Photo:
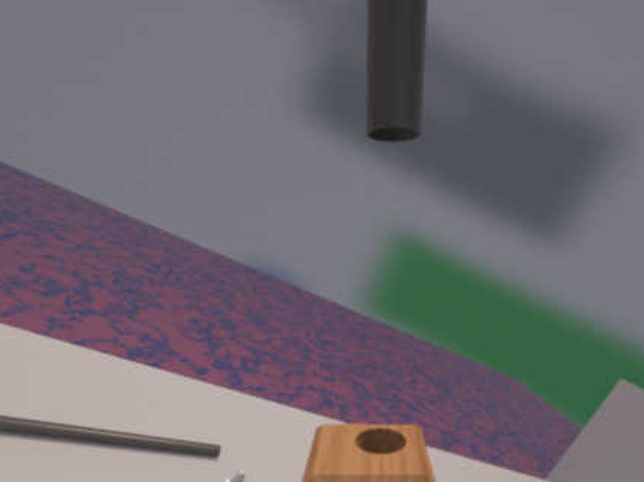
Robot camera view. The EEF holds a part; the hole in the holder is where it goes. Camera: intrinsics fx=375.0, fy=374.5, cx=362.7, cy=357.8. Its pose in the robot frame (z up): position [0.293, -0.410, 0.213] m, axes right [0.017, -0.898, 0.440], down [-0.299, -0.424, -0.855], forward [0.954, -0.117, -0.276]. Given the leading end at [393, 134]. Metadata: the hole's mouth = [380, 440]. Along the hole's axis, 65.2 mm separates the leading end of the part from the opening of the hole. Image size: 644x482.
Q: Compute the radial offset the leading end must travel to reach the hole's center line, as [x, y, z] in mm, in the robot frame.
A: [1.3, 1.6, -0.8]
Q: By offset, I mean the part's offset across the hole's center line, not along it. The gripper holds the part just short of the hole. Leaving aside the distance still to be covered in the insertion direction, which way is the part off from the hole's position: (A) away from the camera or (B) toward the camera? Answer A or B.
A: B
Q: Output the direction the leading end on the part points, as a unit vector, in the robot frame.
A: [-0.02, -0.43, -0.90]
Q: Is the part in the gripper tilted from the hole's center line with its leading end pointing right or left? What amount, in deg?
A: left, 1°
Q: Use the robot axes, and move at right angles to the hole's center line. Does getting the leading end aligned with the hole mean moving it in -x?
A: no
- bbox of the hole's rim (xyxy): [355, 428, 406, 454]
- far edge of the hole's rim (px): [381, 428]
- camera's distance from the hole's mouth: 9.3 cm
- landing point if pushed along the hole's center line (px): [388, 443]
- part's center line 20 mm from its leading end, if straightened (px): [395, 2]
